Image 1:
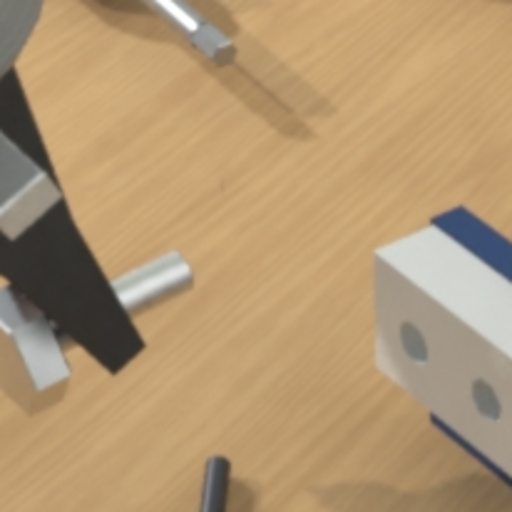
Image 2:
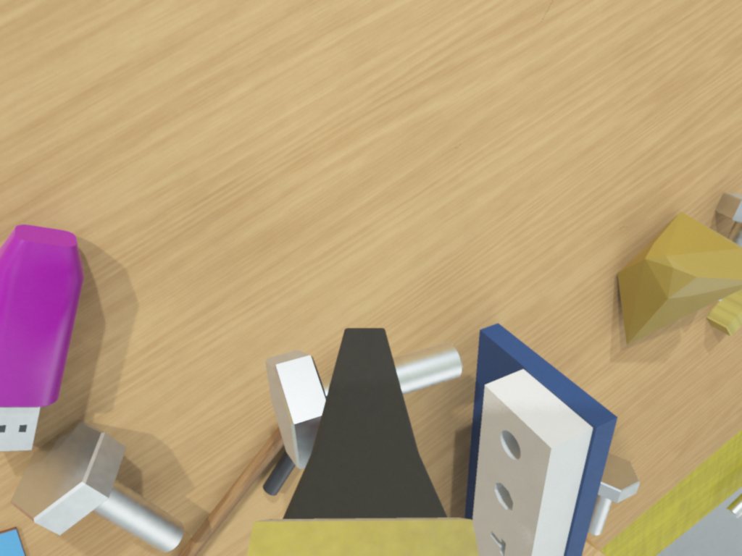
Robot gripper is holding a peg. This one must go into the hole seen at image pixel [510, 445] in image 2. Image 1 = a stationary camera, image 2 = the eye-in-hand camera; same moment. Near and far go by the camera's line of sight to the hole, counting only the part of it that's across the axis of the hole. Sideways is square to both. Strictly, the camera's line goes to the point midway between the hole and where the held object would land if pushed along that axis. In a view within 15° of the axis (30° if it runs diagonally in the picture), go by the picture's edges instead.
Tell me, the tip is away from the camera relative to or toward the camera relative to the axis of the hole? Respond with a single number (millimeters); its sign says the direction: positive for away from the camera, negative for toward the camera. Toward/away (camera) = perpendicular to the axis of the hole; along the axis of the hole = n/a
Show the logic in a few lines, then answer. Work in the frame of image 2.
Image 2: tip at [454, 359], hole at [510, 445]
Image 1: tip at [184, 269], hole at [413, 343]
Let g be the gap along the axis, d the offset away from image 2's camera, and s the offset downward in image 2
s ≈ -23.3 mm
In image 2 it looks 2.3 mm out along the axis: 0.87 g + 0.49 d + 0.04 s = 2.3
In image 1 it looks -29.9 mm across the axis (down is positive): 0.99 d - 0.13 s = -29.9
Solving: g = 22.4 mm, d = -33.3 mm
Answer: -33.3

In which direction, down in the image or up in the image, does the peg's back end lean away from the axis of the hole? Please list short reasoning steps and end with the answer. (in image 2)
Tip at [454, 359]
30 mm back along its center line: [322, 399]
If it were straight, that would be at [326, 407]
The difference has a component of 10.0 px up in the image
At about 5.12 px/mm, that's 10.0 / 5.12 = 2.0 mm
Its back end leans asin(2.0 / 30) = 4° that way, so its tip points down in the image
Answer: up

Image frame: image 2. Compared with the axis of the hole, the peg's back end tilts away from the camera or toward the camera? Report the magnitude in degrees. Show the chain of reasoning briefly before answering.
Tip at [454, 359]
30 mm back along its center line: [322, 399]
If it were straight, that would be at [326, 407]
The difference has a component of 2.0 px away from the camera
At about 1.39 px/mm, that's 2.0 / 1.39 = 1.4 mm
Its back end leans asin(1.4 / 30) = 3° that way, so its tip points toward the camera
Answer: 3° away

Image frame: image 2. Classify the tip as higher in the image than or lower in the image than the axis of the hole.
higher
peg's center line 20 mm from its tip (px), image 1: [91, 315]
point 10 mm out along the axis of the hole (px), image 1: [369, 363]
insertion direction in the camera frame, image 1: [0.75, -0.40, 0.52]
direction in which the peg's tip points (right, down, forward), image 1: [0.76, -0.46, 0.47]
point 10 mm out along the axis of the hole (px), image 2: [480, 459]
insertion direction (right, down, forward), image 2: [0.89, -0.26, 0.38]
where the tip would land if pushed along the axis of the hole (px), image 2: [534, 328]
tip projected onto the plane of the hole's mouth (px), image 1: [283, 228]

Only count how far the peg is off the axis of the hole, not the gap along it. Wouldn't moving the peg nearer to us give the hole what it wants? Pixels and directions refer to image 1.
Yes

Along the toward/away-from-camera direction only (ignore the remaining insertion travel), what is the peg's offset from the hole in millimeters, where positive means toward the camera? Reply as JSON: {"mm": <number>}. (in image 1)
{"mm": -28.5}
